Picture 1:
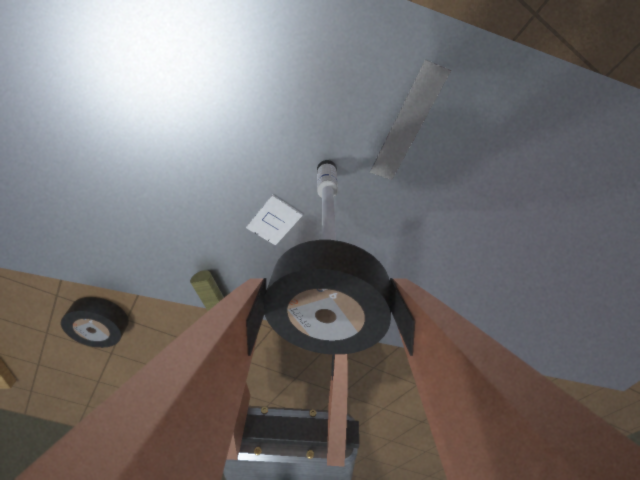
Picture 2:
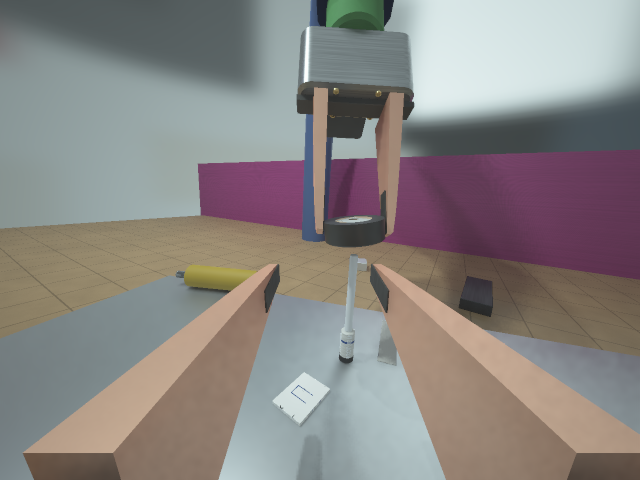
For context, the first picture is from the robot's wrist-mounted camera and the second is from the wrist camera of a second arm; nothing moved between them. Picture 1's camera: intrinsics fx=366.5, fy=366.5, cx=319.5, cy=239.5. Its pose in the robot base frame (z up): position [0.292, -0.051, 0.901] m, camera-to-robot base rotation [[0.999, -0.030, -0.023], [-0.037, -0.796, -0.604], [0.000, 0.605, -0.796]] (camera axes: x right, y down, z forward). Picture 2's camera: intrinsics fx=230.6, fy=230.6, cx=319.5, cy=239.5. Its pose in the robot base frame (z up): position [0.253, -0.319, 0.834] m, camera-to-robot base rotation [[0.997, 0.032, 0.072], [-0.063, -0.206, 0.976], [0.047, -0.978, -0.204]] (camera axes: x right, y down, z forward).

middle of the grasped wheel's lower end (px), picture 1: (330, 284)
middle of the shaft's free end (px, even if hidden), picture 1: (330, 268)
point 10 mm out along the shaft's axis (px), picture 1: (330, 285)
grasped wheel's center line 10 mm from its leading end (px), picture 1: (327, 304)
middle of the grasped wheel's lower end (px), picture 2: (354, 239)
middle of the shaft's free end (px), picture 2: (354, 254)
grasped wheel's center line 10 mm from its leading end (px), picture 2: (353, 226)
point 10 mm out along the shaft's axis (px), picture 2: (355, 241)
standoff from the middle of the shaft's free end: 11.3 mm
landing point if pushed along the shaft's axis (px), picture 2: (353, 254)
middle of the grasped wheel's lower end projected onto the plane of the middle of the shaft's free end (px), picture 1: (330, 264)
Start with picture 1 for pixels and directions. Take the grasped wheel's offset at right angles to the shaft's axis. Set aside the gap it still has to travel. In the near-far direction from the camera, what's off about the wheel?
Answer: It's too near the camera.
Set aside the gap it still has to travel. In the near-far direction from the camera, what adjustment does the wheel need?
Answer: Move it farther from the camera.
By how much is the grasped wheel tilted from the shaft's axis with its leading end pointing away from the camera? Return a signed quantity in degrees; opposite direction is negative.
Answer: -1
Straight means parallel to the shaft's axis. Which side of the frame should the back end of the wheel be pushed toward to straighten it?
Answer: Right
